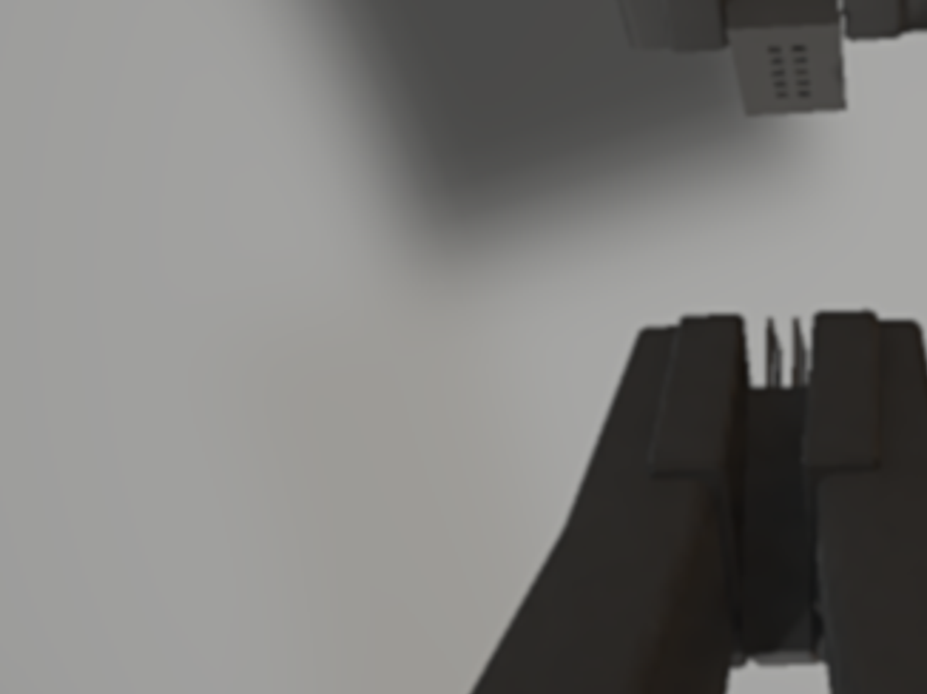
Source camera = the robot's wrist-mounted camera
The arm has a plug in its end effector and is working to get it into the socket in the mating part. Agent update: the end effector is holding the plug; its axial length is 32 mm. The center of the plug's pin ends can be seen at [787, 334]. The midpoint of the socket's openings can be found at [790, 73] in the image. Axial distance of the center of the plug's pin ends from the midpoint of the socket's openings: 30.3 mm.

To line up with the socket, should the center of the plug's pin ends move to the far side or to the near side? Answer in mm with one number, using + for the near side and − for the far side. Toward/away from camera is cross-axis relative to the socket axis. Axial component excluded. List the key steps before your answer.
Tip at [787, 334], socket at [790, 73]
Gap along the axis ≈ 30.3 mm
Pushed straight in, it lands at [775, 70]
Its miss has a component of 2.8 px to the near side
Scale that way ≈ 4.49 px/mm
Offset = 2.8 / 4.49 = 0.6 mm
So: -0.6

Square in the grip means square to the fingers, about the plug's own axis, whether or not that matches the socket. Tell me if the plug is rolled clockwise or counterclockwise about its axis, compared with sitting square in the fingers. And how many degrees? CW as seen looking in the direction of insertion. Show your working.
Across its tip, its midline runs from [771, 334] to [803, 334]
Square in the fingers, that would run from [771, 334] to [803, 334]
So it's rolled about 0°
So: 0°

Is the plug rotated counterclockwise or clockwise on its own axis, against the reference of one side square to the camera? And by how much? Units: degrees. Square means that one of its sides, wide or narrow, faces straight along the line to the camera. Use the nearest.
counterclockwise, 5°

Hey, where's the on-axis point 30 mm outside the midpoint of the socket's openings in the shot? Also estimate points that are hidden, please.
[803, 333]

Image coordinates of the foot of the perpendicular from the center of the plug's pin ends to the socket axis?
[803, 335]

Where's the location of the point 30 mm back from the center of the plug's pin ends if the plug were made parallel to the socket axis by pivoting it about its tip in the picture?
[801, 638]
